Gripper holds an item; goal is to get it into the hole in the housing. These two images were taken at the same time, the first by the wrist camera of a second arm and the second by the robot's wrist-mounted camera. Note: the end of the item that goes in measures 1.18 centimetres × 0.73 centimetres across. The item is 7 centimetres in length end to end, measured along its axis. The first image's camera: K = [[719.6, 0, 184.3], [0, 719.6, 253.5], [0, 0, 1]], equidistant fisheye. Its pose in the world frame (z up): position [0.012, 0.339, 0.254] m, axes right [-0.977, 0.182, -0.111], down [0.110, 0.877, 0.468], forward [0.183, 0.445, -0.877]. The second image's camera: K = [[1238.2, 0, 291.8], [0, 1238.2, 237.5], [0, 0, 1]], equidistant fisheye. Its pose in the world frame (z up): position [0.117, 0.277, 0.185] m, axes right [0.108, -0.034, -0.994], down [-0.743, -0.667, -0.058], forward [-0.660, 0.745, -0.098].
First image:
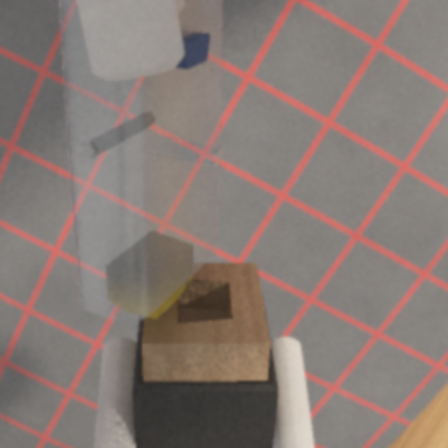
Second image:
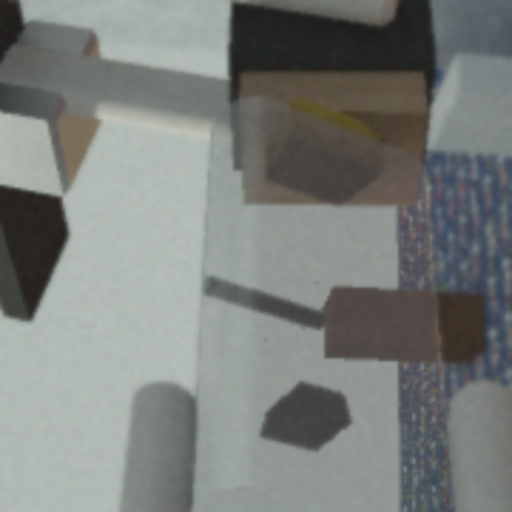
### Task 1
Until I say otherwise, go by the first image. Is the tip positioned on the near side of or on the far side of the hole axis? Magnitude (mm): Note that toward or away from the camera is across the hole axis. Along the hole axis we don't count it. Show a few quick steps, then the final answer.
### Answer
The first image: tip at (153,304), hole at (204,299)
The second image: tip at (319,119), hole at (331,160)
Let g be the gap along the axis, d the offset away from the first image's camera, and s the offset to the right in the first image
s ≈ -7.2 mm
In the first image it looks -0.9 mm out along the axis: 0.84 g + 0.54 d + 0.02 s = -0.9
In the second image it looks -1.3 mm across the axis (right is positive): 1.0 d - 0.03 s = -1.3
Solving: g = 0.1 mm, d = -1.5 mm
Answer: 1.5 mm to the near side

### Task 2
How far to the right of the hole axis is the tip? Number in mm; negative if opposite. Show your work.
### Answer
Tip at (153,304), hole at (204,299)
Gap along the axis ≈ 0.2 mm
Pushed straight in, it lands at (153,305)
Its miss has a component of 50.7 px left
Scale that way ≈ 7.06 px/mm
Offset = 50.7 / 7.06 = 7.2 mm
Answer: -7.2

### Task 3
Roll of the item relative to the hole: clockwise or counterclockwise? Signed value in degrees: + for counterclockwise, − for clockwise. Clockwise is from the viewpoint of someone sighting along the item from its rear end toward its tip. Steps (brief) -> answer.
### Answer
Across its tip, its midline runs from (140,300) to (167,308)
Matched to the hole, that would run from (138,304) to (169,304)
So it's rolled about 29° clockwise
Answer: -29

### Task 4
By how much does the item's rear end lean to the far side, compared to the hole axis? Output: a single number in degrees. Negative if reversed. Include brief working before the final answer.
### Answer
If it were straight, the item would be seen about 57° from end-on
It's seen about 57° from end-on
Its rear end leans 57 - 57 = 0°
Answer: 0

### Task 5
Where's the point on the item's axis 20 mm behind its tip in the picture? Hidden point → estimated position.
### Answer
(150,172)

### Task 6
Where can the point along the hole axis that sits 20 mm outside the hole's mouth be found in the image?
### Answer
(206,169)

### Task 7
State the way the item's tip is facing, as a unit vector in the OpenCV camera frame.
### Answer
[0.00, 0.87, 0.49]

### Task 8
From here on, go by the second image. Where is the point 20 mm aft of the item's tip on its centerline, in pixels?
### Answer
(321,261)

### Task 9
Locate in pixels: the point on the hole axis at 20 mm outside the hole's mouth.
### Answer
(334,300)

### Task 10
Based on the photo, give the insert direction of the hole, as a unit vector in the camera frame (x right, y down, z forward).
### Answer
[0.00, -0.79, 0.61]

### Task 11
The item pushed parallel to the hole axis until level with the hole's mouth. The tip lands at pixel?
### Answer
(319,118)

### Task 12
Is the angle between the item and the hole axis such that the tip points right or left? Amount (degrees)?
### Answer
0°

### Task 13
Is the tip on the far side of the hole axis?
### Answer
no

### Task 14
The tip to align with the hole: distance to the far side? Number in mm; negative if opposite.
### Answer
7.2

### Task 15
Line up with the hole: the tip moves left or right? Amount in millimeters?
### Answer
1.3 mm right

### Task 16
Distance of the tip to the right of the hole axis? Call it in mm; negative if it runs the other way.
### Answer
-1.3

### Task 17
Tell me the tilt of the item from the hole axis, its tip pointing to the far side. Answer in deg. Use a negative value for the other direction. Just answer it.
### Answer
0
